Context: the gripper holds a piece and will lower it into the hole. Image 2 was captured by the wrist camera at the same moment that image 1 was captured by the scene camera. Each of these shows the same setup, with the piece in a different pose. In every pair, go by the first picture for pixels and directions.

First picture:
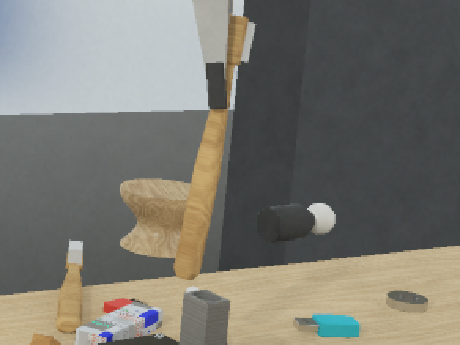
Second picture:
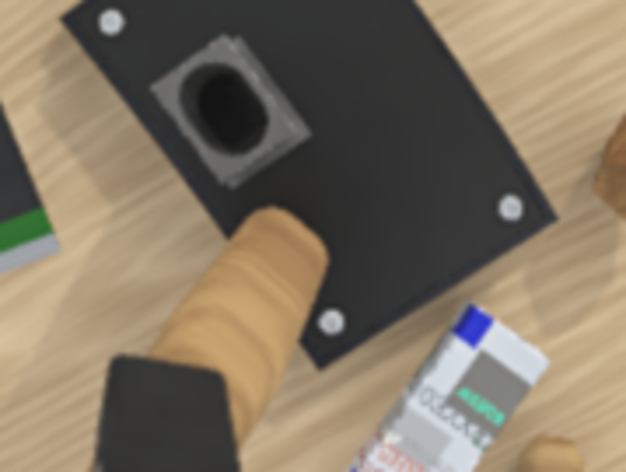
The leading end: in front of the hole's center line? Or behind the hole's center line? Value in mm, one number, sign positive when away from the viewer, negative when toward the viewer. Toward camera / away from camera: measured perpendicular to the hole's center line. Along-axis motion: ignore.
20.3
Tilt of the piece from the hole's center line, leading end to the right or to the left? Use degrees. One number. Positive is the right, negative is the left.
-6
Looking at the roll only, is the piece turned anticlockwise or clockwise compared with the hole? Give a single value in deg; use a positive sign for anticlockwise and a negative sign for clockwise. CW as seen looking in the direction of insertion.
15
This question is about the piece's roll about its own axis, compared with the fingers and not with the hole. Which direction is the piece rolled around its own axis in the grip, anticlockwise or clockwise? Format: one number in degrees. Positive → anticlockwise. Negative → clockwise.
-27
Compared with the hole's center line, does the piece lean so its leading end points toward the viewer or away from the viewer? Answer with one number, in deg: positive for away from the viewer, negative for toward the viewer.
-8
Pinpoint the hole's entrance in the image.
(207, 296)
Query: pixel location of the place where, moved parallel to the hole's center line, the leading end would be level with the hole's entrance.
(184, 282)

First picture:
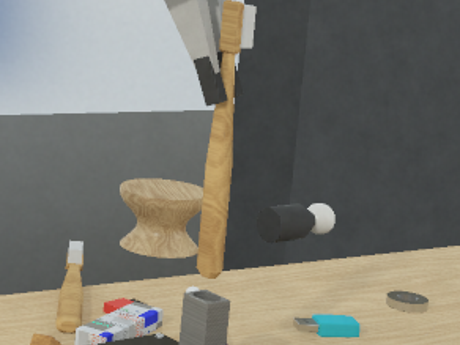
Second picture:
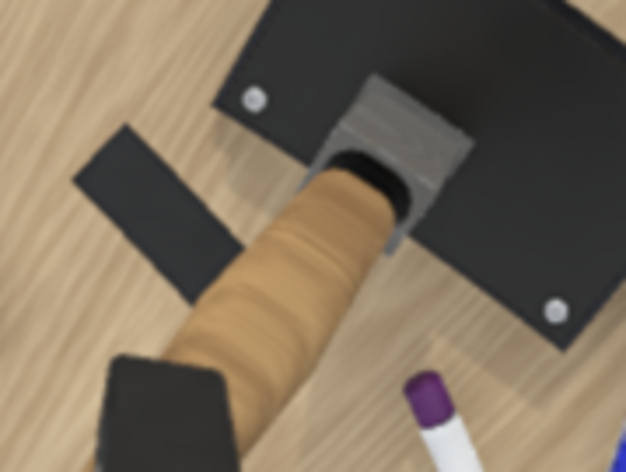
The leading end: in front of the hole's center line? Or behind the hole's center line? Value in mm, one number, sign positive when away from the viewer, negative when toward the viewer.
-0.5
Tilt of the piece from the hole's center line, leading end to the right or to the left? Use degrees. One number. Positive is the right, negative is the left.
0
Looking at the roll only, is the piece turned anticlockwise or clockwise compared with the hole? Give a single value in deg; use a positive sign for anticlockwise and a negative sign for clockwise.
0
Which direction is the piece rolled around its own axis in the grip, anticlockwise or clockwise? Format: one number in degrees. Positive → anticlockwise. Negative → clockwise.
-20
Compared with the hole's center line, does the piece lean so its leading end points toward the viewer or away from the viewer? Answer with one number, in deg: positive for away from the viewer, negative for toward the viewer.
0
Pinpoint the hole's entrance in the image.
(207, 296)
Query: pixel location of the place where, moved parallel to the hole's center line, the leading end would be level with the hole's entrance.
(206, 296)

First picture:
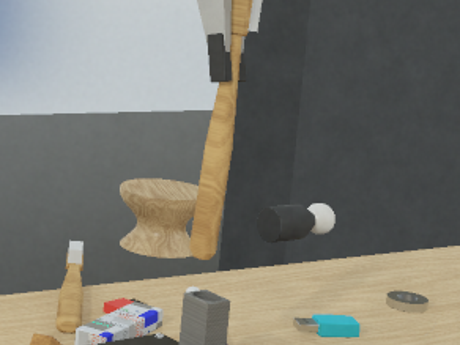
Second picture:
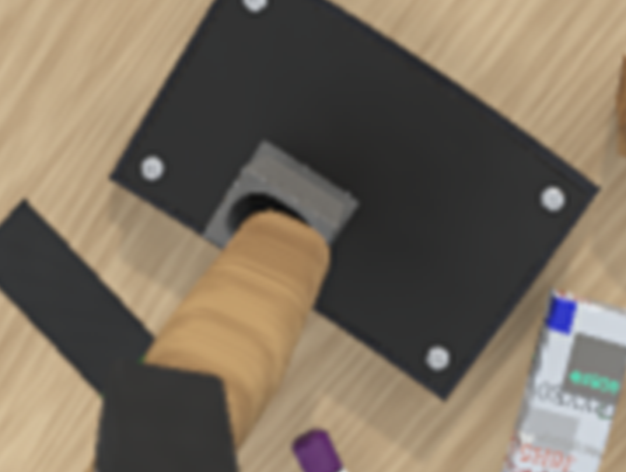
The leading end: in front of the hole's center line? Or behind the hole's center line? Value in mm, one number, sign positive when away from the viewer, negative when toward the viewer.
0.7
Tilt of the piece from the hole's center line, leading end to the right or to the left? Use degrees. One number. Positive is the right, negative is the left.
-3
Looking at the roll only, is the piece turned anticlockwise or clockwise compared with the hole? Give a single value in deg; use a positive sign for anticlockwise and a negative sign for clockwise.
10
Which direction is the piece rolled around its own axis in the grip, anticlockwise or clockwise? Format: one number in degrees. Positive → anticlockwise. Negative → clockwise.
-10
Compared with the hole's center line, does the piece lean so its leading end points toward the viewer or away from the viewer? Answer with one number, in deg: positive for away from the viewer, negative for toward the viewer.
-4
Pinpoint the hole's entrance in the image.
(207, 296)
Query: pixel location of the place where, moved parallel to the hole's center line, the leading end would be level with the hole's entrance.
(197, 294)

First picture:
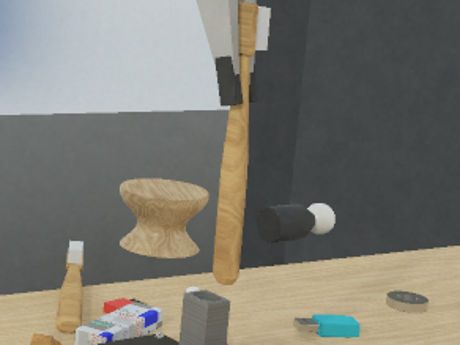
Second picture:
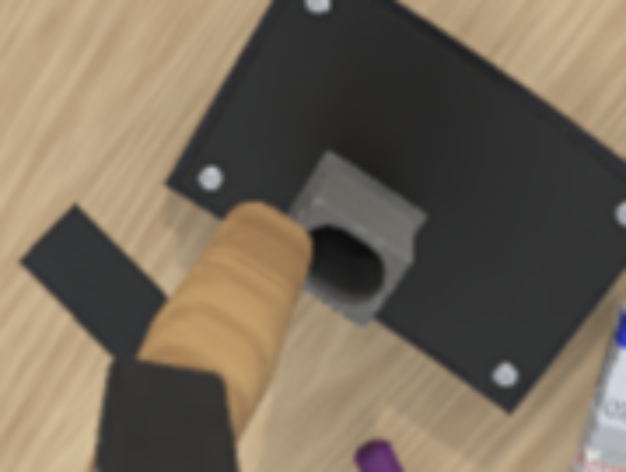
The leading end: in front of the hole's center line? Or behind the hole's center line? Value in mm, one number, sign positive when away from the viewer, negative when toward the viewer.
-9.6
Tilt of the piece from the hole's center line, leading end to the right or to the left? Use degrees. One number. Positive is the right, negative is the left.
1
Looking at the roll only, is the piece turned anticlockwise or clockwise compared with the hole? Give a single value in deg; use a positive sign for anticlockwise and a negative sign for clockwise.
0
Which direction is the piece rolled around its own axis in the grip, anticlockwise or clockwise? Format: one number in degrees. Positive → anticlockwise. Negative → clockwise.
-19
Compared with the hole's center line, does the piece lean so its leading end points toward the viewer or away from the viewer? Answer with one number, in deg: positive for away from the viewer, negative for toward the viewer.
-1
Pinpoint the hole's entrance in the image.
(207, 296)
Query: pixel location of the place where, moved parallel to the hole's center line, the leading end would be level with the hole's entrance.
(222, 304)

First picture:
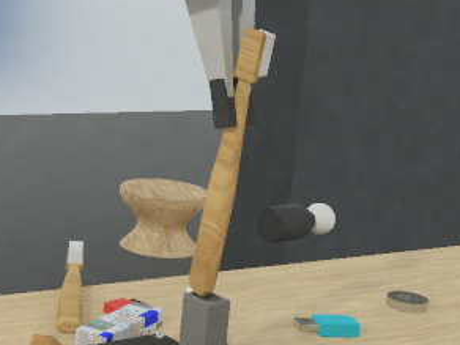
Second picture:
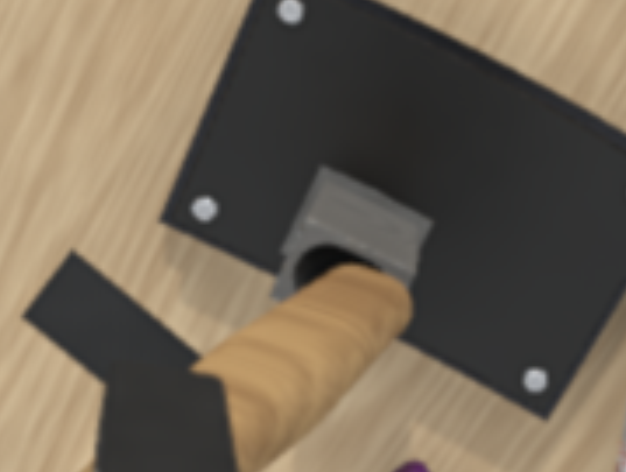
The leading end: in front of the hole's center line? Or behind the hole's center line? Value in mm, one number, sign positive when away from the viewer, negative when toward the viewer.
3.2
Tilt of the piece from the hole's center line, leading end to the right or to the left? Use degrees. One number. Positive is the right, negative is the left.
-6
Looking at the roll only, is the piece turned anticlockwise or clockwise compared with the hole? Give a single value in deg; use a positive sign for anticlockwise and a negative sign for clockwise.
12
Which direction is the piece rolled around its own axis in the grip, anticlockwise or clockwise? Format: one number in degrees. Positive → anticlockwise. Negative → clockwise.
0
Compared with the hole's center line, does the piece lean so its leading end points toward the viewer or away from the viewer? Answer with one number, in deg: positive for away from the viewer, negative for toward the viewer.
8
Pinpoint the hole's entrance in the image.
(207, 296)
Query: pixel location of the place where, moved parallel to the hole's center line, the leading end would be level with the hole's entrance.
(199, 293)
